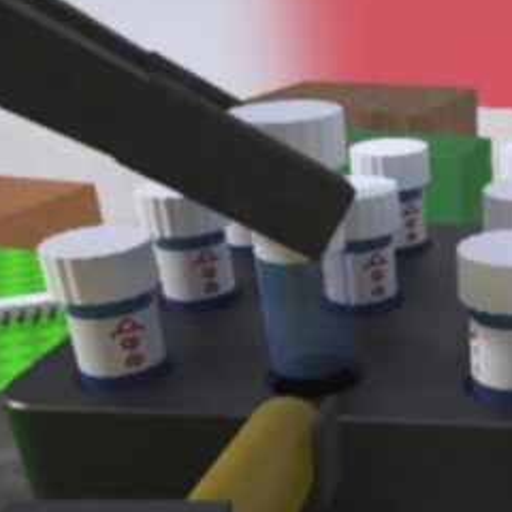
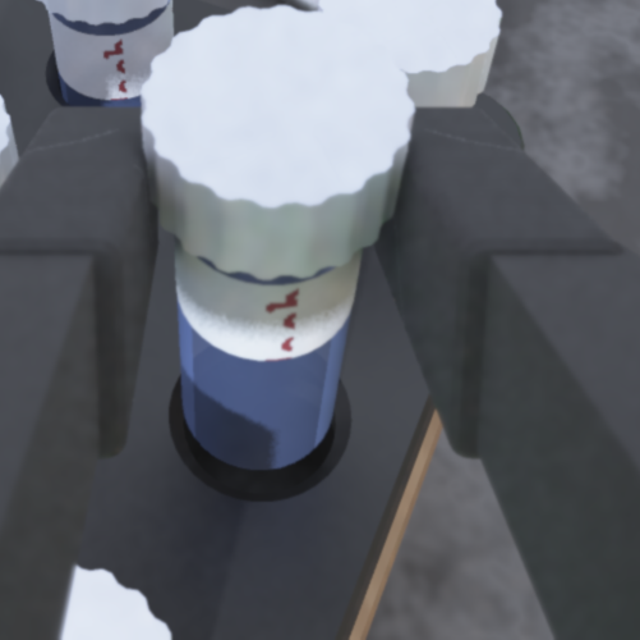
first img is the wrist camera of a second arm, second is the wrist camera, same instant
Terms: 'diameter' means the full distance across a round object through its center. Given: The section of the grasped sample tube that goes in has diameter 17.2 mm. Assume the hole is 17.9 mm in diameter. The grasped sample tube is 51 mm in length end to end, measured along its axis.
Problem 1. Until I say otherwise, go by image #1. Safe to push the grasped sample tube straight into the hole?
Yes. It's lined up and straight, so push it straight in.
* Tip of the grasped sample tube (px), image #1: (314, 363)
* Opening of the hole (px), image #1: (315, 375)
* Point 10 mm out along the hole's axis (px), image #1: (309, 331)
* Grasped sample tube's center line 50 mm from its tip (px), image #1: (283, 115)
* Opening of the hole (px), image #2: (259, 413)
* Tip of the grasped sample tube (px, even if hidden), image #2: (257, 402)
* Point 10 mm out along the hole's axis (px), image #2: (262, 370)
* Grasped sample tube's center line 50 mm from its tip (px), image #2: (276, 105)
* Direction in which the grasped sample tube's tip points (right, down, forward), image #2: [-0.01, 0.64, 0.76]
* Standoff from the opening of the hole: 2.5 mm
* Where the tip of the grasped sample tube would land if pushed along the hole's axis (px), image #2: (257, 412)
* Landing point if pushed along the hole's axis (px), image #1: (315, 374)
